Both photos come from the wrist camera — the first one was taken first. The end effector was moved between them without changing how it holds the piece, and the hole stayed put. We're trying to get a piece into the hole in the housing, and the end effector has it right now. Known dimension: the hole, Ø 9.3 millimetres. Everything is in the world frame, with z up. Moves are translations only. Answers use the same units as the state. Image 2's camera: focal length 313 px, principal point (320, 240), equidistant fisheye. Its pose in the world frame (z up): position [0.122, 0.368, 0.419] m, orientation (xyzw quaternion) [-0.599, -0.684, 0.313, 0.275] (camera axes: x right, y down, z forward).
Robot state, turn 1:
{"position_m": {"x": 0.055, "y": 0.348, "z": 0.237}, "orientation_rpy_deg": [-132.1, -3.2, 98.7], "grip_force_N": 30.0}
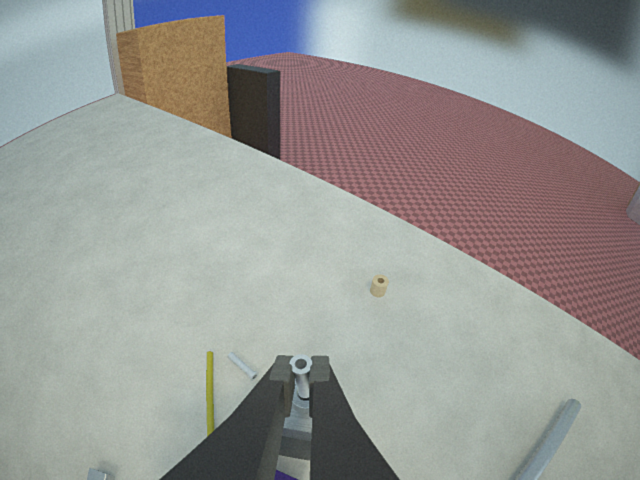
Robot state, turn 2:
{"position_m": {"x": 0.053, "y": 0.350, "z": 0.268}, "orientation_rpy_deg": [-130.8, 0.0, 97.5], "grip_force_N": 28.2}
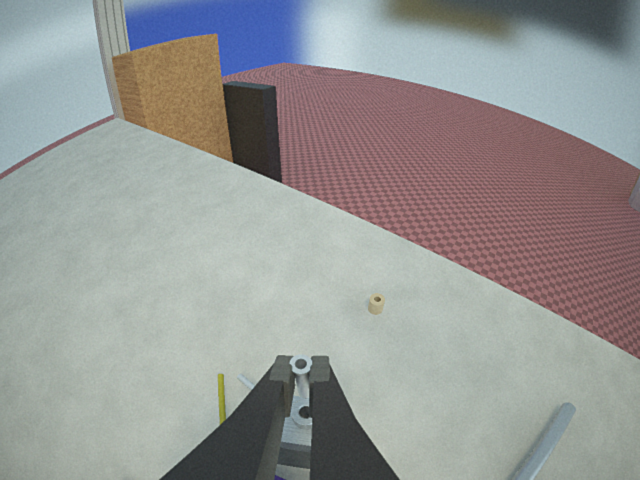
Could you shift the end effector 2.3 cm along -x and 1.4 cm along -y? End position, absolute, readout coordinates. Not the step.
{"x": 0.030, "y": 0.336, "z": 0.268}
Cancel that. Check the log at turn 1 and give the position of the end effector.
{"x": 0.055, "y": 0.348, "z": 0.237}
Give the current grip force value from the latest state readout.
28.2 N
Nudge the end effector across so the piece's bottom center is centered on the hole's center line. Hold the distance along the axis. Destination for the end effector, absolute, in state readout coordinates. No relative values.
{"x": 0.051, "y": 0.348, "z": 0.268}
